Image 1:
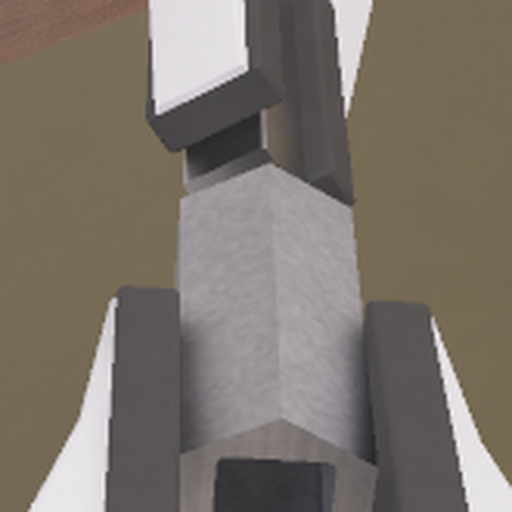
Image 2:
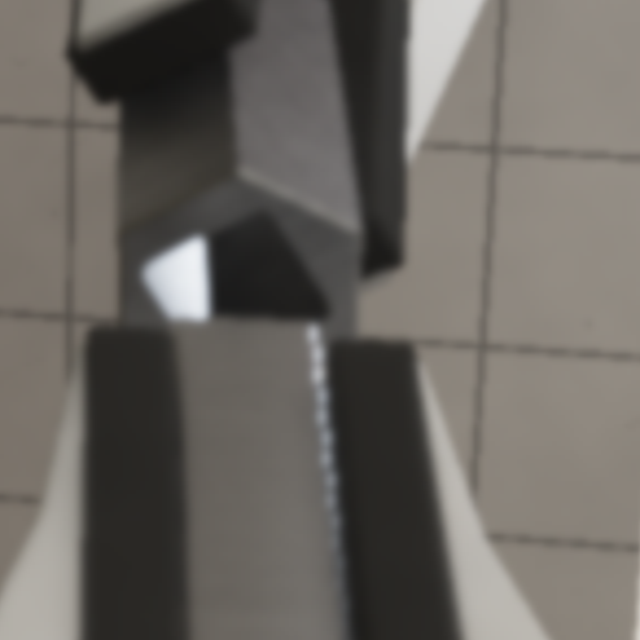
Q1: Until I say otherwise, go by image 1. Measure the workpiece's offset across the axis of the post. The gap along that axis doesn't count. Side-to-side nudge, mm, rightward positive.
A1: -1.4 mm
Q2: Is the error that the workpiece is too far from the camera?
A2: No
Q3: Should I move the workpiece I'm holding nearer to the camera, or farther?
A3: I should move it farther.
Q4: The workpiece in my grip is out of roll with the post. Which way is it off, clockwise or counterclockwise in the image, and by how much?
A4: Clockwise, by 34°.
